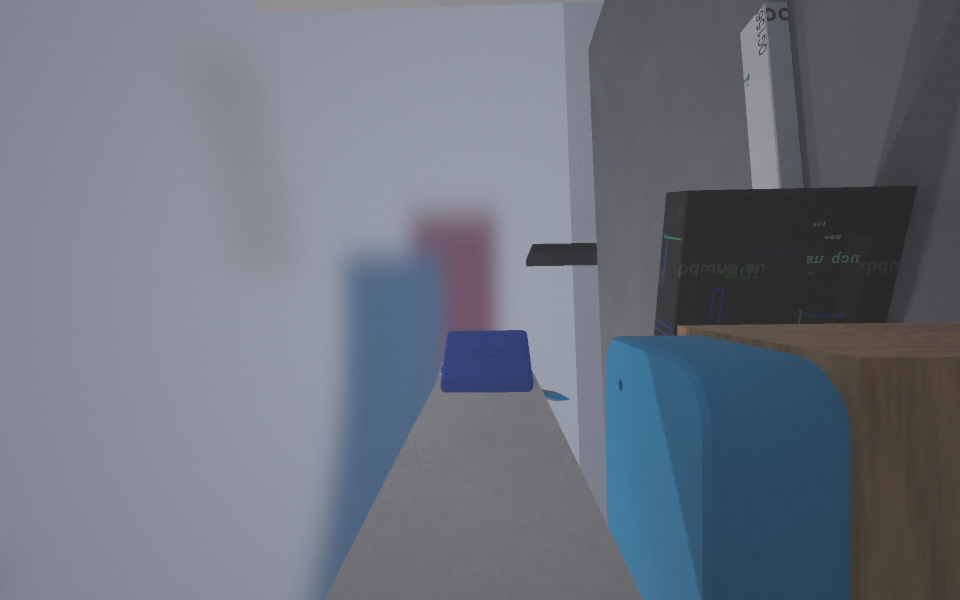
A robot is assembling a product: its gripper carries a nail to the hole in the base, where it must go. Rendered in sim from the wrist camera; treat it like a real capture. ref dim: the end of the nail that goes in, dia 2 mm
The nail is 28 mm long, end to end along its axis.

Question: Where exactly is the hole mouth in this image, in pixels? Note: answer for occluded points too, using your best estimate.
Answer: [620, 385]

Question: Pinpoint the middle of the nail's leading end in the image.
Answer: [569, 399]

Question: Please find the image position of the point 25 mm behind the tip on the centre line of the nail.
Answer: [455, 376]

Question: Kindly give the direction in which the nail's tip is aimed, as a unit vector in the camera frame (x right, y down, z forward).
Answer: [0.96, 0.23, 0.16]

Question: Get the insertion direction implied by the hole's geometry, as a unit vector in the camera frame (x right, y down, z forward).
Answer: [1.00, -0.01, -0.03]

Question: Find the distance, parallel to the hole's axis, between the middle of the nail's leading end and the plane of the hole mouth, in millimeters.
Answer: 11 mm

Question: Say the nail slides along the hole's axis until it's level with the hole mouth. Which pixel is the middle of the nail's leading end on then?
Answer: [623, 398]

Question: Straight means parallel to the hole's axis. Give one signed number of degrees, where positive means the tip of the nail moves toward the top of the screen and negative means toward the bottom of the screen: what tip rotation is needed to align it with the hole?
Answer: 10.9

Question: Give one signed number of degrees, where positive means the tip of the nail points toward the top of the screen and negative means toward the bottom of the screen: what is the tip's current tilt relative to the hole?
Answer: -10.9

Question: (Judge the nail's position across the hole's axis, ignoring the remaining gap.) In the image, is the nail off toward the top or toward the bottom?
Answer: Bottom

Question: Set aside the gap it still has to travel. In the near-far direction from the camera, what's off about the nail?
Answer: It's too near the camera.

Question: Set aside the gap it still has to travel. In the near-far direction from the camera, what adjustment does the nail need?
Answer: Move it farther from the camera.

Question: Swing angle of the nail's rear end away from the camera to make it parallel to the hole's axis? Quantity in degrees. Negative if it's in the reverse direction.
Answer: 14.0

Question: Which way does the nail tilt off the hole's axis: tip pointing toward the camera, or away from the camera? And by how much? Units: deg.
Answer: Away, 14.0°

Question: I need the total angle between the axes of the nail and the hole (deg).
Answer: 17.7°
